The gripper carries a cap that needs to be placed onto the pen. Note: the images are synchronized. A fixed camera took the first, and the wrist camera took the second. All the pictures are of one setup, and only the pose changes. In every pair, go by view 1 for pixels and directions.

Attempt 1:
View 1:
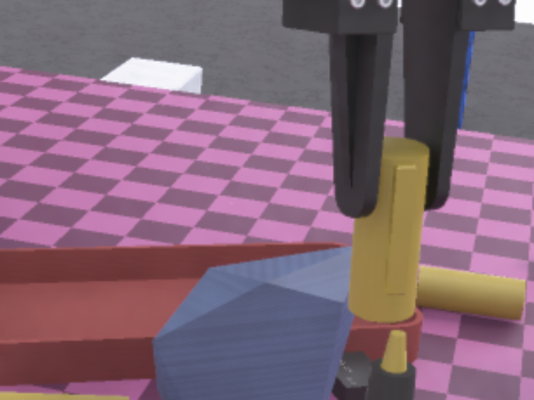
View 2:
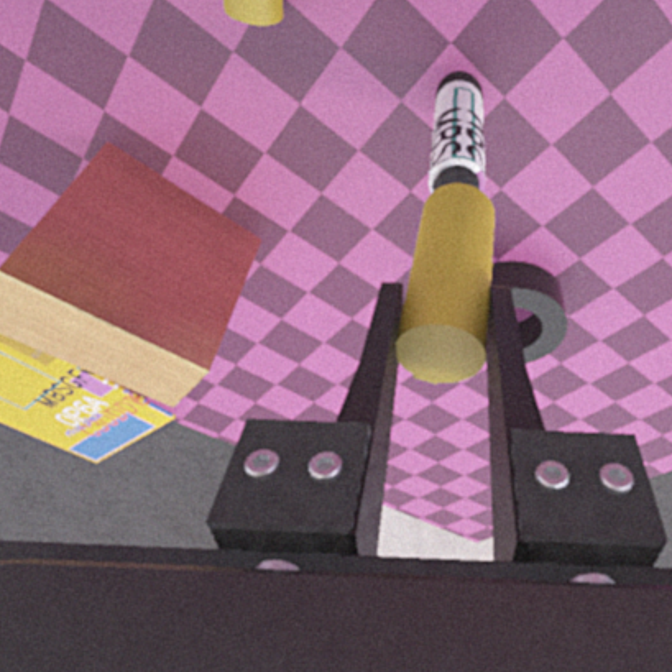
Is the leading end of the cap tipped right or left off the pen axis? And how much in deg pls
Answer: 2 degrees right
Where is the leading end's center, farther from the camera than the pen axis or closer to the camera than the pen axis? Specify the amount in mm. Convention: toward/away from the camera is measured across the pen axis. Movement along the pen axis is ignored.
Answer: 7.8 mm farther
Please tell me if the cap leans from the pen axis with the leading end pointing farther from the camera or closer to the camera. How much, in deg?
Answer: 3 degrees farther
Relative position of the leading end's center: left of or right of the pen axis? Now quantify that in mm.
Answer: 5.5 mm left
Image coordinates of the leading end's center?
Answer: [381, 308]
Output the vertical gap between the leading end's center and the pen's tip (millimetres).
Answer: 3.2

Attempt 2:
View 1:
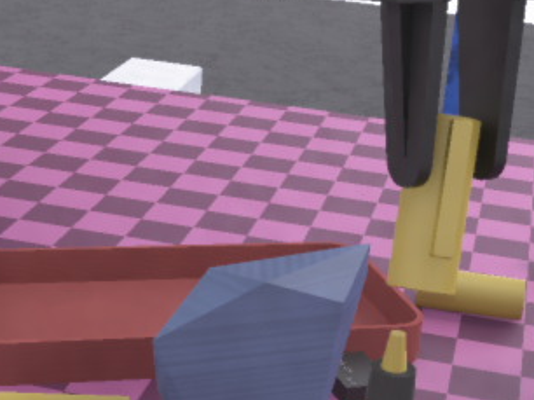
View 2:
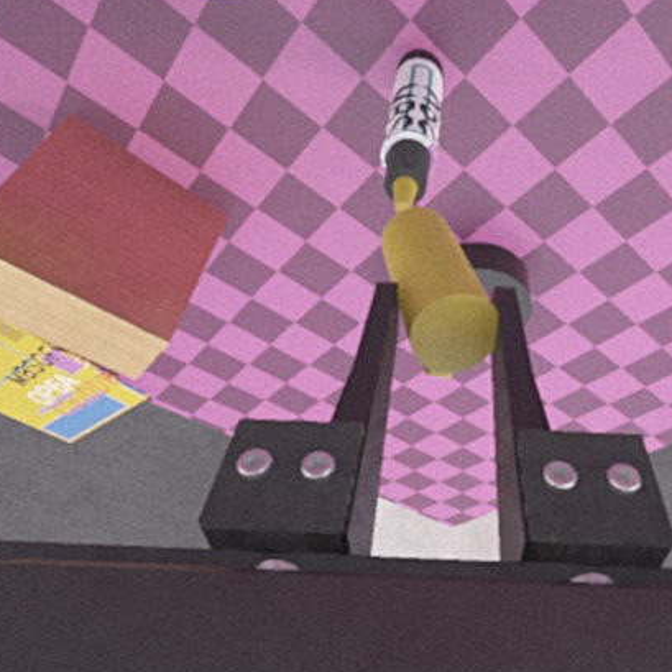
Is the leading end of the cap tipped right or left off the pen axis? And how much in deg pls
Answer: 1 degree left
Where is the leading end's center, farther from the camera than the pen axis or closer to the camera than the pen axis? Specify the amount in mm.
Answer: 2.0 mm farther
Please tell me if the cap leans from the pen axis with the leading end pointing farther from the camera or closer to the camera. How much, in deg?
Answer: 20 degrees closer
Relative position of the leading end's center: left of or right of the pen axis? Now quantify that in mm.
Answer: 4.2 mm right
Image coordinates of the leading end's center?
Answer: [420, 290]
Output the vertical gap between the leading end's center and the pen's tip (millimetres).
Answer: 12.4

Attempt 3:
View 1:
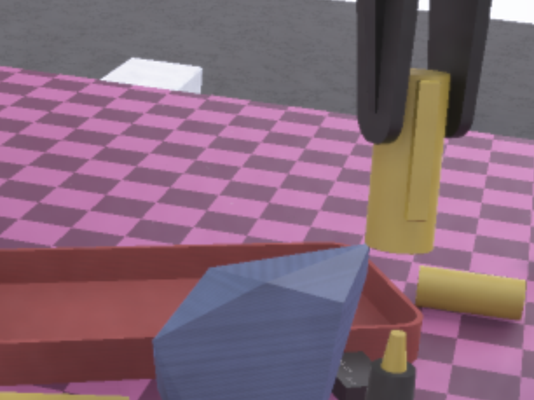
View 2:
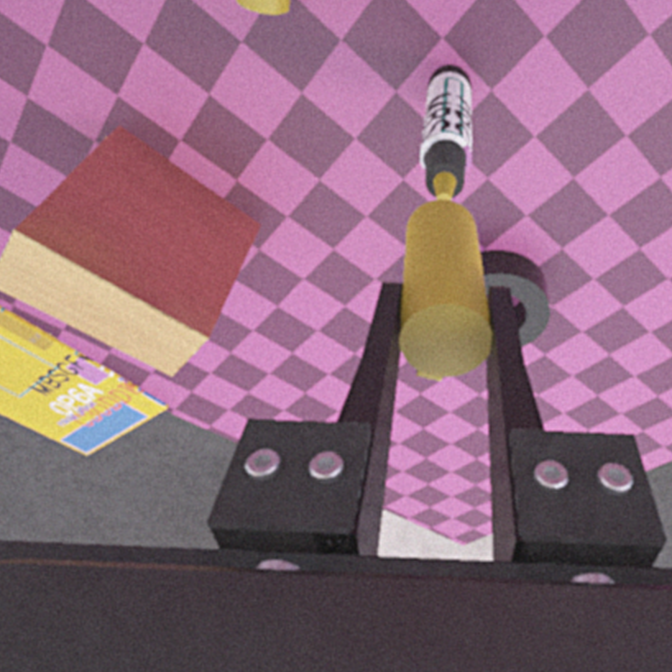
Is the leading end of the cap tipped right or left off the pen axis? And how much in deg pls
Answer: 2 degrees right
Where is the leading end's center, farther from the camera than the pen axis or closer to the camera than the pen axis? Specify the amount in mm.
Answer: 3.4 mm farther
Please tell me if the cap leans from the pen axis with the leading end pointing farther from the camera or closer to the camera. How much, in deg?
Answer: 7 degrees closer
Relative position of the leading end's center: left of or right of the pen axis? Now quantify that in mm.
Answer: 2.9 mm left
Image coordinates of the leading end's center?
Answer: [398, 246]
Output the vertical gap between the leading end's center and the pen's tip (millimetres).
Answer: 23.3

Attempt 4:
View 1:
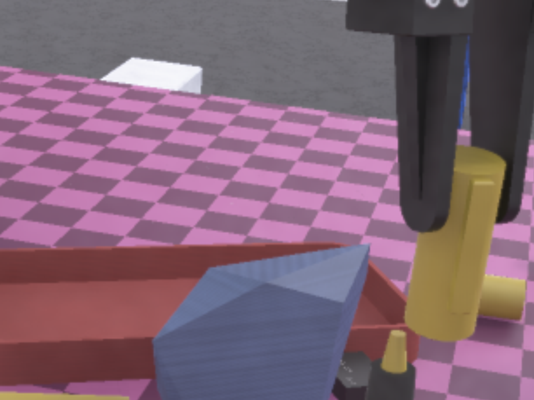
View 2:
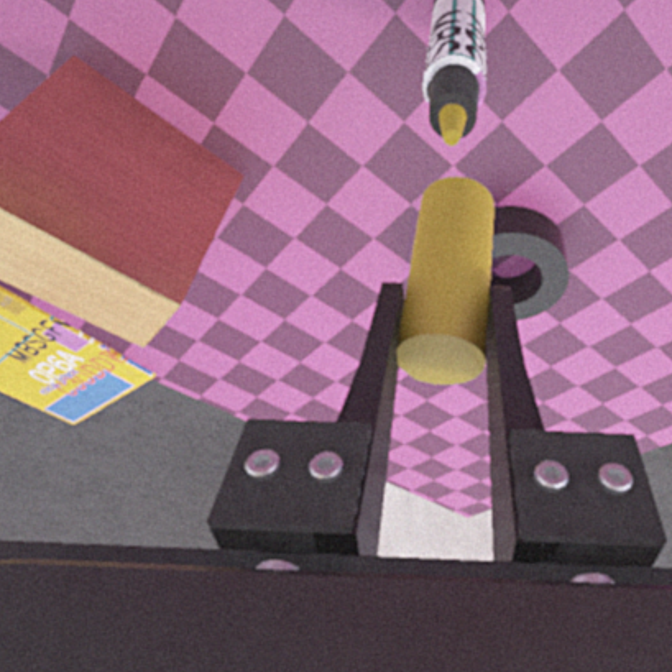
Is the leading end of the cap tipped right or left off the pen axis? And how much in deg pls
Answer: 1 degree left
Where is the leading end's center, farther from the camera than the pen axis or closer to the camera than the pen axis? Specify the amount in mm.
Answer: 8.8 mm closer
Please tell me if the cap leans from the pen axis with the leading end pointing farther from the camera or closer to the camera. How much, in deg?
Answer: 6 degrees farther
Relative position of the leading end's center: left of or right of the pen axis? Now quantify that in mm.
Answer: 10.1 mm right
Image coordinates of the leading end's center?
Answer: [439, 323]
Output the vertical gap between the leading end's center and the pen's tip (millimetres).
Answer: 8.2

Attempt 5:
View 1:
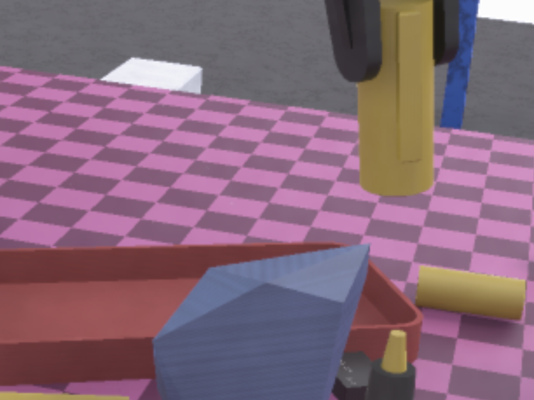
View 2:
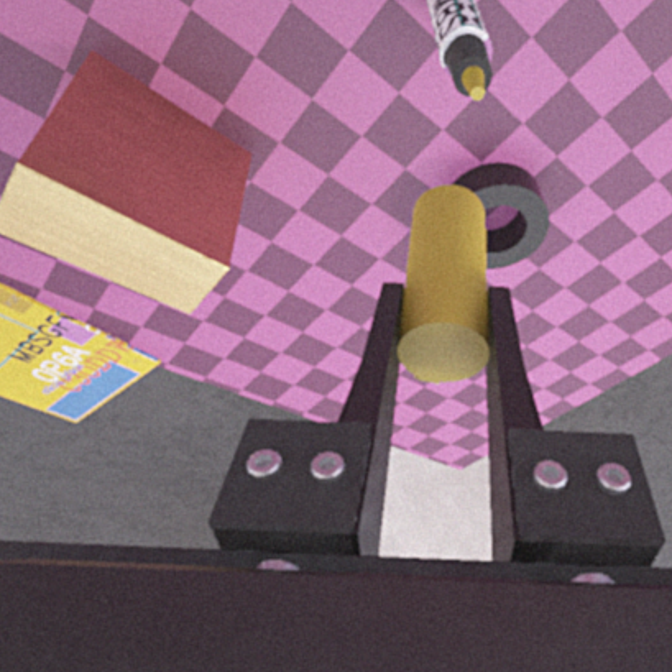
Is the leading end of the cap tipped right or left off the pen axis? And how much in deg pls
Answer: 8 degrees right
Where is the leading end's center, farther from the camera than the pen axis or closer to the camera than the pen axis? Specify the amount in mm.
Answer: 14.7 mm closer
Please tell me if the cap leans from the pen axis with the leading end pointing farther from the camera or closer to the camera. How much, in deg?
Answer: 3 degrees farther
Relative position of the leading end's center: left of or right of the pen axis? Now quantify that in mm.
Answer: 5.4 mm left
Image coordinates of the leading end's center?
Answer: [396, 184]
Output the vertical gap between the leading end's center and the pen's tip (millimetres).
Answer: 45.9

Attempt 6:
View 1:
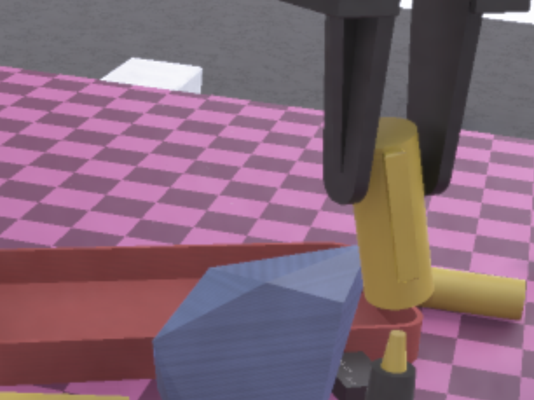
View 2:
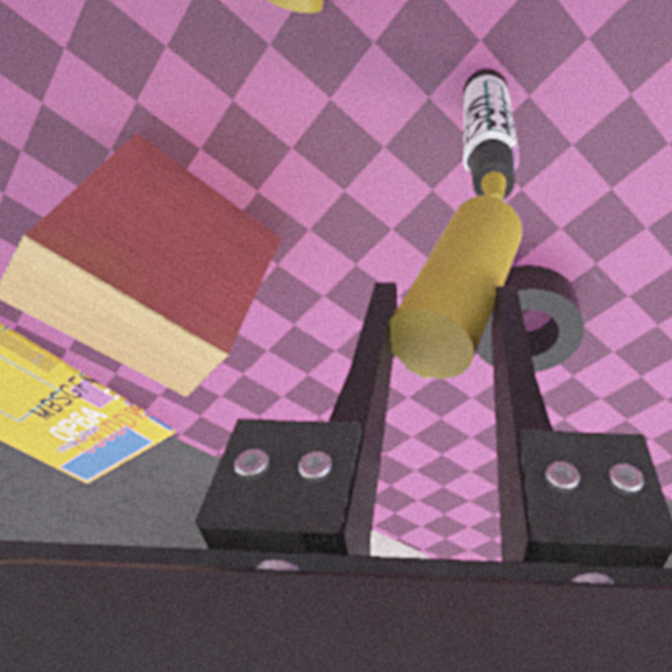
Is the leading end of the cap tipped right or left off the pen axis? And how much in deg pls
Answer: 12 degrees right
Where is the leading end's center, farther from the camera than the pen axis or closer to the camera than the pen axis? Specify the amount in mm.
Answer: 2.4 mm closer
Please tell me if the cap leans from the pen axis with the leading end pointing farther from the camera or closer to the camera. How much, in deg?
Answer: 11 degrees farther
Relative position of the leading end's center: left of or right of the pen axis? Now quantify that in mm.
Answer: 1.3 mm left
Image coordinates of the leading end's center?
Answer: [399, 291]
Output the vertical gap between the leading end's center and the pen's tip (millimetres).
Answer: 12.8
